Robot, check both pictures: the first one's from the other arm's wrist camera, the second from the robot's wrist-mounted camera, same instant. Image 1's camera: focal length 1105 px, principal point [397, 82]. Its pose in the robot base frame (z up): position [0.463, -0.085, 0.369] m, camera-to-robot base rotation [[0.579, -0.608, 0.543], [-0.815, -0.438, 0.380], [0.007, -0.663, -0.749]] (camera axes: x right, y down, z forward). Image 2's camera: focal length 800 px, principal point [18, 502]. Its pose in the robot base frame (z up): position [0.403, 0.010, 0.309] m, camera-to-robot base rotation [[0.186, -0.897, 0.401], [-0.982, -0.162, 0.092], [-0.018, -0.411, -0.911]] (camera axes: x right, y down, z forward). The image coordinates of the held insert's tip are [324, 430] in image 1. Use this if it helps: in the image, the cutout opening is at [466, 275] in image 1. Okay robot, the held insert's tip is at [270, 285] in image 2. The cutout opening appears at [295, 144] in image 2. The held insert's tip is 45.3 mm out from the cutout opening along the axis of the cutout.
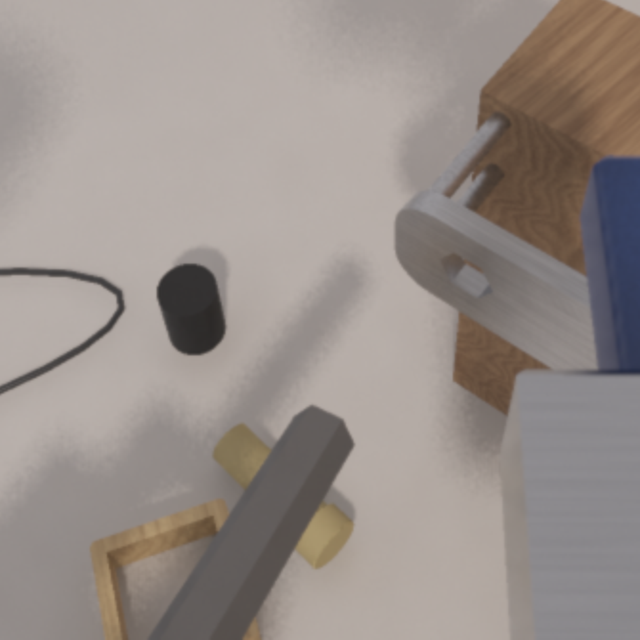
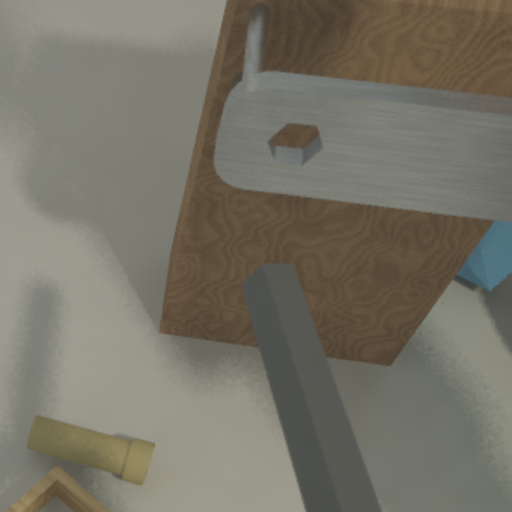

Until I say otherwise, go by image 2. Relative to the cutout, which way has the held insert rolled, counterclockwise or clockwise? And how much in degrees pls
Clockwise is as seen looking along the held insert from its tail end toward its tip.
0°
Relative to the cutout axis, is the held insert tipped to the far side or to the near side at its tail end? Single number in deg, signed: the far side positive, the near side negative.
-12
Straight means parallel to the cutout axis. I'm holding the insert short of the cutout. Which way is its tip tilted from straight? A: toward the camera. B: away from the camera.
B
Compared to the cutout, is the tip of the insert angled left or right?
Left.
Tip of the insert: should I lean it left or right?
Right.
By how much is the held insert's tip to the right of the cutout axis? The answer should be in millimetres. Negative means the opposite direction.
-3.4
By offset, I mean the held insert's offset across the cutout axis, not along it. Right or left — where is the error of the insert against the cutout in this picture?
Left
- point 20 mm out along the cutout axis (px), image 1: [413, 344]
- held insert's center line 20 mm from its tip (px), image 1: [274, 511]
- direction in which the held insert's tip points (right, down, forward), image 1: [0.40, -0.49, 0.78]
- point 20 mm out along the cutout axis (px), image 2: [291, 204]
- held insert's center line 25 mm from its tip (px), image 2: [294, 358]
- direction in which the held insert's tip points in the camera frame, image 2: [0.00, -0.78, 0.63]
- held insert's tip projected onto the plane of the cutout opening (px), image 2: [281, 143]
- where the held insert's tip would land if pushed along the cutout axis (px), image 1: [452, 267]
